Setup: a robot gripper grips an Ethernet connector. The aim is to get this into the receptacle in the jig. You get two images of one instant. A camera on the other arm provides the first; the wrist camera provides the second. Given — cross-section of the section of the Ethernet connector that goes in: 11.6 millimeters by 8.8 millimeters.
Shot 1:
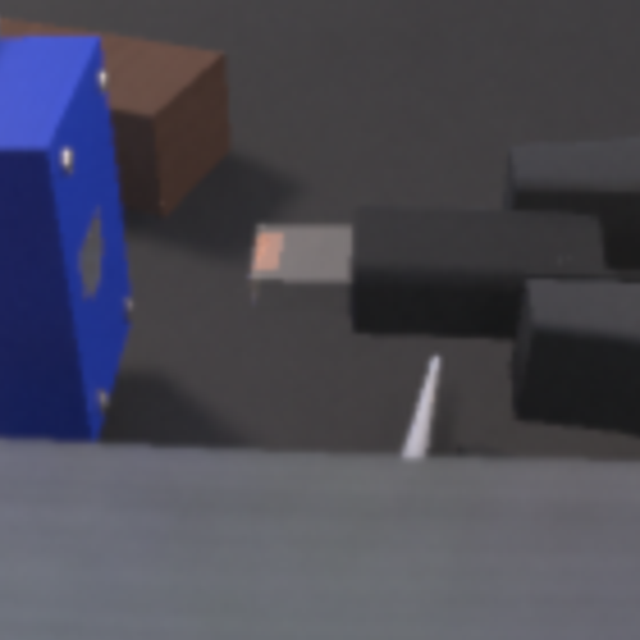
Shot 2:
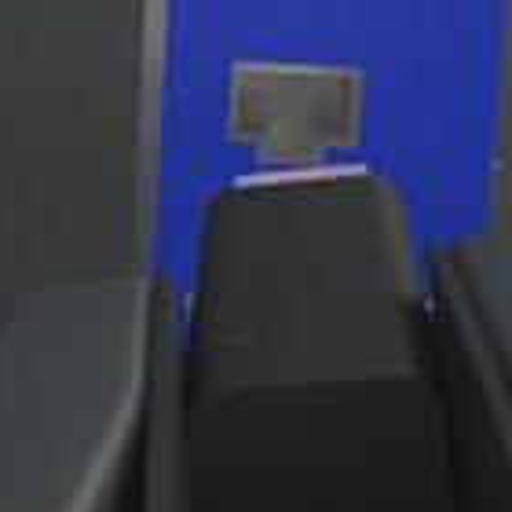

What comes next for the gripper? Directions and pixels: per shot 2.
Swing the Ethernet connector's rear end 2° further from the camera, pivoting on its tip. Roll it 10° clockwise, as seen from its rear end. Move the Ethernet connector 1.5 mm nearer to the camera. Then push it straight in.
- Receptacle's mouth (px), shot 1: [91, 253]
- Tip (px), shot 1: [255, 266]
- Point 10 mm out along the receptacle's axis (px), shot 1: [154, 255]
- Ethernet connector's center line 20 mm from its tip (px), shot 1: [386, 270]
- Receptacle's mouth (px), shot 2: [295, 105]
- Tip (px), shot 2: [304, 204]
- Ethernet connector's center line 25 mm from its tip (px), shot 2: [311, 312]
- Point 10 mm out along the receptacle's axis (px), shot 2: [299, 134]
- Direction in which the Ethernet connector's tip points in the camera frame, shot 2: [0.03, -0.18, 0.98]
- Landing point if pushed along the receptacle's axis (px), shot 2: [292, 119]
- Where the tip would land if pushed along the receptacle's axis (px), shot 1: [92, 261]
